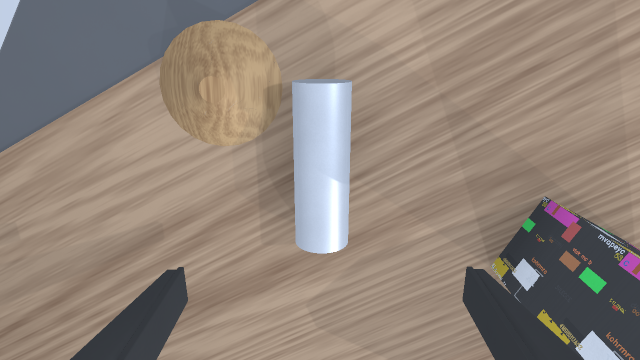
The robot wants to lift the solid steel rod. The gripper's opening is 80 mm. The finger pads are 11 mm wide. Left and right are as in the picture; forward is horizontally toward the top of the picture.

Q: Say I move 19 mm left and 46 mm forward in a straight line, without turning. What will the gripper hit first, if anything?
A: Nothing
